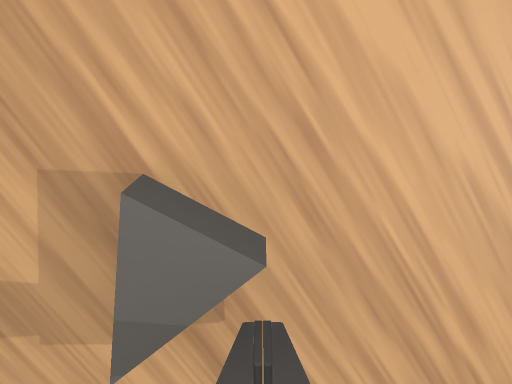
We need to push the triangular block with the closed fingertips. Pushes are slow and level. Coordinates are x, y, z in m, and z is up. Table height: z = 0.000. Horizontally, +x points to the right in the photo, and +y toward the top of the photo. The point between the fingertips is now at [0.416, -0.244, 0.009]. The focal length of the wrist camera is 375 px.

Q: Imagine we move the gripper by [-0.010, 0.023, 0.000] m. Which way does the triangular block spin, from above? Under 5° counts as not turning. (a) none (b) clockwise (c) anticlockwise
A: c

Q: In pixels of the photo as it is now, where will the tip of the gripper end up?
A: [220, 249]

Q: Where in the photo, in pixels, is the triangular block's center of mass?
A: [171, 271]

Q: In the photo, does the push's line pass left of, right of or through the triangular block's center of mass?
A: Right of it

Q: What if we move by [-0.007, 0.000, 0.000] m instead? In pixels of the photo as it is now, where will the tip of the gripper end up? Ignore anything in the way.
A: [234, 331]
